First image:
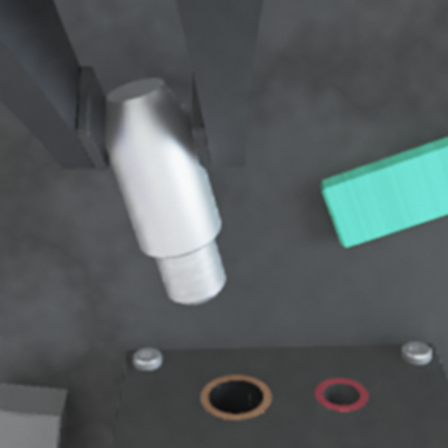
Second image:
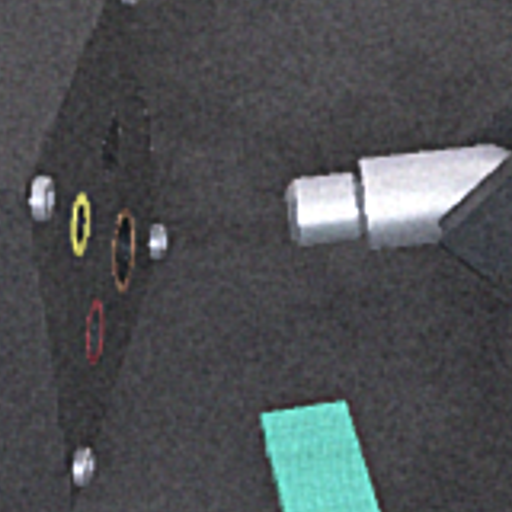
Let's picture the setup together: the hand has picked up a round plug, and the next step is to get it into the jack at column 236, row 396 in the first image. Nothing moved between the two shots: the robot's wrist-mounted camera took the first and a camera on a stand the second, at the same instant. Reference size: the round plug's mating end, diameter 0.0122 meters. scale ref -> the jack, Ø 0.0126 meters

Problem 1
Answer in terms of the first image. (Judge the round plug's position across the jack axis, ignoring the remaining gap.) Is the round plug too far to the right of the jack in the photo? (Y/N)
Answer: N

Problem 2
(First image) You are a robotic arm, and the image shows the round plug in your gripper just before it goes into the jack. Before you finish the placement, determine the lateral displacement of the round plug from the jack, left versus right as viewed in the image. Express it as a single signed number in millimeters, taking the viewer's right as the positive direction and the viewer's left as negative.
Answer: -7.2 mm

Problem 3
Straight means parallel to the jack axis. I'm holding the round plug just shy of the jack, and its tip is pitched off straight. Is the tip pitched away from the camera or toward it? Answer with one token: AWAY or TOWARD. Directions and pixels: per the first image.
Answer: AWAY

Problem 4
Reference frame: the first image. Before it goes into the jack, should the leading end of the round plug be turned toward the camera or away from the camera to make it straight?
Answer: toward

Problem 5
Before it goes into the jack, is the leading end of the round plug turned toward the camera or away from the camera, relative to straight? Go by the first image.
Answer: away

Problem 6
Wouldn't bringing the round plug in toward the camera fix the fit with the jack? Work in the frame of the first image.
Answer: No

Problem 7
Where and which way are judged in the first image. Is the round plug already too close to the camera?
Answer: Yes

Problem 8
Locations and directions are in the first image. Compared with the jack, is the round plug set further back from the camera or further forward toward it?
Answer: Further forward

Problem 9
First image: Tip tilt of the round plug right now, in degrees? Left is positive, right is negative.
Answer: -13°

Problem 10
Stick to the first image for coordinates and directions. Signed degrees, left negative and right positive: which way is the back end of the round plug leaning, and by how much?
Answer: -13°

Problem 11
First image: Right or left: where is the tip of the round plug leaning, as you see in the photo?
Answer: right
